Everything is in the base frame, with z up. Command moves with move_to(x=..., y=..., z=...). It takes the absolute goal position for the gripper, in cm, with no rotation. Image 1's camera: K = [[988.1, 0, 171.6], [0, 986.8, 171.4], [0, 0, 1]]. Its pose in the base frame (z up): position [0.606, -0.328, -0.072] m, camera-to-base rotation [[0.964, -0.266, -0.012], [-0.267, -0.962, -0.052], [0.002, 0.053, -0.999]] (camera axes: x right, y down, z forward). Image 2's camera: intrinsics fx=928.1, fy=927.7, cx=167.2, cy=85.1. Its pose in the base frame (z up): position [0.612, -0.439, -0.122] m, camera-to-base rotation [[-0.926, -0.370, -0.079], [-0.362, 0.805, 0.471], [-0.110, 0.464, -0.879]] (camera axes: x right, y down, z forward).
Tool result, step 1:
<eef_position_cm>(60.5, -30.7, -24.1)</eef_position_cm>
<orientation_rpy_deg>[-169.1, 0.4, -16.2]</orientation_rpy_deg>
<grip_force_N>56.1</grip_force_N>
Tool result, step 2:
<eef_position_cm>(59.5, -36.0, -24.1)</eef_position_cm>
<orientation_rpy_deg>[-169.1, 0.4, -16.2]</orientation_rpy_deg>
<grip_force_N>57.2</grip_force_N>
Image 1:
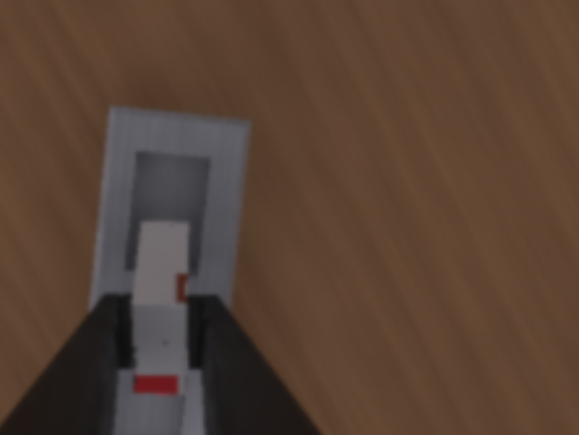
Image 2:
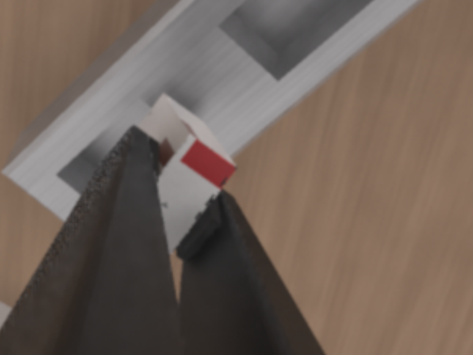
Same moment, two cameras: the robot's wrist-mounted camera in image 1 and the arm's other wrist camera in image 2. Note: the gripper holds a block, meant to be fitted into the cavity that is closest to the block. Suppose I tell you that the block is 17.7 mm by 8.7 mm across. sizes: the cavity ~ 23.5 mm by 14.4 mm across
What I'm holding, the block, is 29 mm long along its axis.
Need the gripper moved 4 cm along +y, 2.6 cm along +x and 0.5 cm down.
move_to(x=62.1, y=-32.0, z=-24.6)
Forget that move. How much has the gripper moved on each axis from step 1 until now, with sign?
(-1.0, -5.3, 0.0)
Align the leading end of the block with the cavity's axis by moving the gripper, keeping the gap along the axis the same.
move_to(x=59.8, y=-35.2, z=-24.1)
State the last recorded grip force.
57.2 N
